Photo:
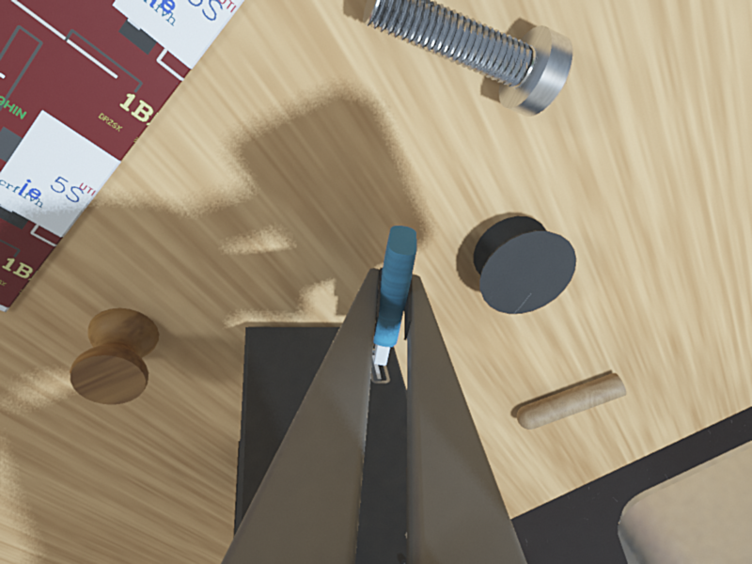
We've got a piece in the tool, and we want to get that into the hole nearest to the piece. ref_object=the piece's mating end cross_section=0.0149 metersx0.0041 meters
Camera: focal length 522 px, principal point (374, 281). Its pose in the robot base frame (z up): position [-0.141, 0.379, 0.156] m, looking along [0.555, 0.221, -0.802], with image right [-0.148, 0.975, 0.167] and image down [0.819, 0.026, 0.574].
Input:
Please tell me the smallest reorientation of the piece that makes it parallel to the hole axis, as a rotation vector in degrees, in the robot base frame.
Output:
[0, 0, 0]
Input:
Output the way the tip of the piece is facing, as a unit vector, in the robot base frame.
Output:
[1.00, 0.00, 0.00]
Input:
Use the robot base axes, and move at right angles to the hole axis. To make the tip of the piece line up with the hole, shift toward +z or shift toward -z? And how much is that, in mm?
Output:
1 mm -z
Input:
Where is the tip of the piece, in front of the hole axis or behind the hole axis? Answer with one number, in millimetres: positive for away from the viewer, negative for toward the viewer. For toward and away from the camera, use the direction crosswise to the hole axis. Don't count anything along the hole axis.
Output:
-1
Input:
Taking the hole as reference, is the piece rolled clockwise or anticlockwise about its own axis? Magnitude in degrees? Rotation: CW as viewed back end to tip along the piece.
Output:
13° clockwise
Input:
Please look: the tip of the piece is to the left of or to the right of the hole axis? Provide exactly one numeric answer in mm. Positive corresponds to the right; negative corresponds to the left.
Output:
0
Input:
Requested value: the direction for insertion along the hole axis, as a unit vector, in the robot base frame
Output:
[1.00, 0.00, 0.00]
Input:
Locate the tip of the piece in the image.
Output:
(380, 350)
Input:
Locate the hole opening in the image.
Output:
(376, 365)
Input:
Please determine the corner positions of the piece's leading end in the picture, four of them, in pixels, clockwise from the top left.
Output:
(376, 335), (387, 337), (385, 365), (373, 364)
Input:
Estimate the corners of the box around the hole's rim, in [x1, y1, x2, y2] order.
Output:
[367, 350, 387, 381]
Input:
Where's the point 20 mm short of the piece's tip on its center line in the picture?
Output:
(390, 304)
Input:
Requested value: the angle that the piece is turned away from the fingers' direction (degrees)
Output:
90
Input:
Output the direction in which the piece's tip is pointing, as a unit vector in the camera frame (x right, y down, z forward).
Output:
[-0.14, 0.82, 0.56]
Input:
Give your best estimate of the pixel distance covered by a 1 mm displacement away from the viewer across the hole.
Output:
1.9
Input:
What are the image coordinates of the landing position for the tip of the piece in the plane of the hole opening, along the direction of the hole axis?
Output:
(377, 366)
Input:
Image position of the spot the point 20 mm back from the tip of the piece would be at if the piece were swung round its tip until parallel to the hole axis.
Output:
(390, 304)
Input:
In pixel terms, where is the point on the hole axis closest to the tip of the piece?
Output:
(380, 348)
